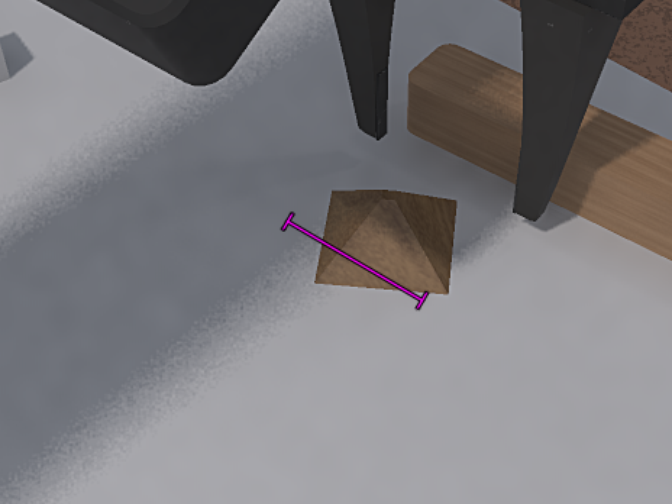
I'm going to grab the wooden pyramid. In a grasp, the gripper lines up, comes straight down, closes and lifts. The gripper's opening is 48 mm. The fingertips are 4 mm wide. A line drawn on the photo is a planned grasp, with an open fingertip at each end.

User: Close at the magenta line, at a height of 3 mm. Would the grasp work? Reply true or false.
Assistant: false
